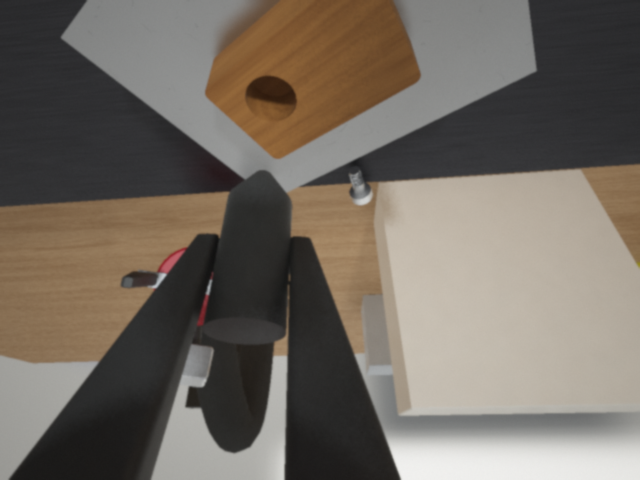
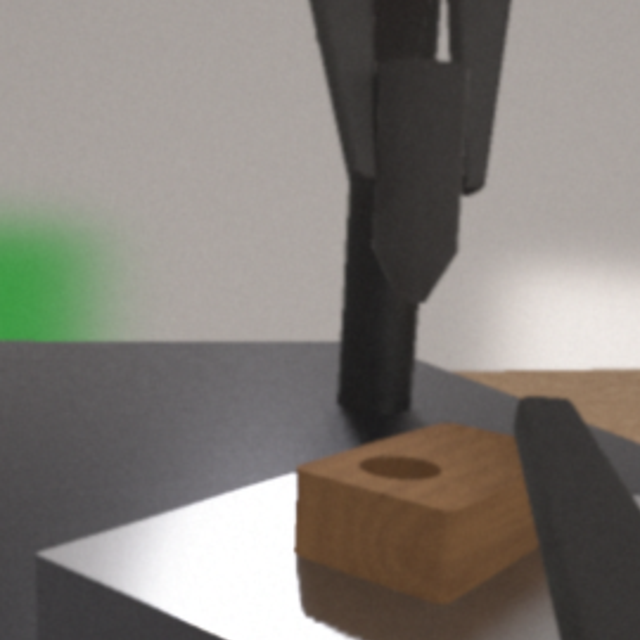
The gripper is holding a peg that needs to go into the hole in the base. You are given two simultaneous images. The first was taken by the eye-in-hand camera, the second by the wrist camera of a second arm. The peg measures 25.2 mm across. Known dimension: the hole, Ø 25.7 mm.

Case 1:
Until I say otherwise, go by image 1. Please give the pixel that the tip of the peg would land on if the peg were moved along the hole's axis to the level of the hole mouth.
x=270, y=100

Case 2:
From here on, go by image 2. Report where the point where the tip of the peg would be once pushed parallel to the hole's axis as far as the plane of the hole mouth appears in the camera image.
x=399, y=467

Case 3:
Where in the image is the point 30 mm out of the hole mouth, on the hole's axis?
x=407, y=371

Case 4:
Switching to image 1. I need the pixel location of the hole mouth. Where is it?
x=271, y=100

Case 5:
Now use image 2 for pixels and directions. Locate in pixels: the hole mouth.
x=400, y=467

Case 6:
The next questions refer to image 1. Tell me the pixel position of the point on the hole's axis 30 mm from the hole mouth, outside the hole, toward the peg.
x=267, y=141

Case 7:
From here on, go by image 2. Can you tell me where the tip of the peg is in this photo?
x=412, y=302

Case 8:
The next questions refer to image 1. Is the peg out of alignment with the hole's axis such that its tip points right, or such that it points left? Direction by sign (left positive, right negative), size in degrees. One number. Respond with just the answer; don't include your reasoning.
-1

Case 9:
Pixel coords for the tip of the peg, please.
x=263, y=176

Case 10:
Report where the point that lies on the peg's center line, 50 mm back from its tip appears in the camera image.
x=250, y=285

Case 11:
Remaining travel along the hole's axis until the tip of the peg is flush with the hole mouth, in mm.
51 mm

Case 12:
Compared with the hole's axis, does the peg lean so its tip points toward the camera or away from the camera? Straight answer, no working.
away

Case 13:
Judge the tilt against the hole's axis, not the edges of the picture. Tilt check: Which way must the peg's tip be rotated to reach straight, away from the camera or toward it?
The tip must be rotated 2° toward the camera.
